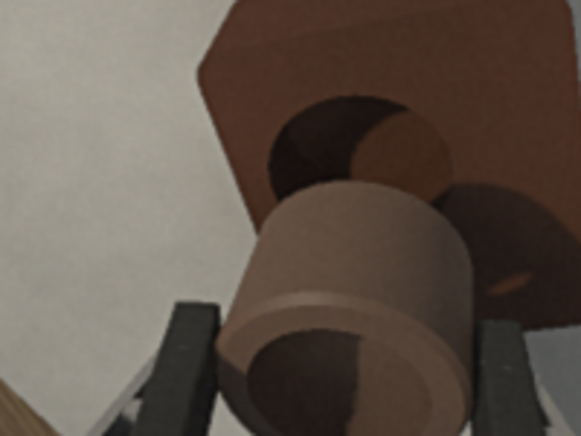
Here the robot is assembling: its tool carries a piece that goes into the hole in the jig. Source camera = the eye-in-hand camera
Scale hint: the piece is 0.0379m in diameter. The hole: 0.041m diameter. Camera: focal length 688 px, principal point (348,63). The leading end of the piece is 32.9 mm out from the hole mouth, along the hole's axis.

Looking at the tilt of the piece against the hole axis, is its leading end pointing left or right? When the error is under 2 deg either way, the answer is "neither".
Right
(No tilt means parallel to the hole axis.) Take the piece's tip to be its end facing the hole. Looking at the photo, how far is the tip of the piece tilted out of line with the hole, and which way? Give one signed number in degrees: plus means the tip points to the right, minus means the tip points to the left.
5°
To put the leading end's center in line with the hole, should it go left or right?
Left
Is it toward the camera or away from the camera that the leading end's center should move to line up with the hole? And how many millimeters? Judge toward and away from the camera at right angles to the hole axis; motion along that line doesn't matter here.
Away, 5 mm
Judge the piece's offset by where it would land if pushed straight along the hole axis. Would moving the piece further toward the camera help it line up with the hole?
No
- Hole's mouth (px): (359,175)
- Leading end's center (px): (362,269)
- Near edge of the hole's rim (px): (365,95)
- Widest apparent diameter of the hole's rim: 186 px
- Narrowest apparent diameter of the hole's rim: 149 px
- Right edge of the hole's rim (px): (453,183)
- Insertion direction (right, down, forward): [0.07, -0.47, 0.88]
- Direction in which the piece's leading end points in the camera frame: [0.16, -0.46, 0.88]
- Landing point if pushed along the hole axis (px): (369,158)
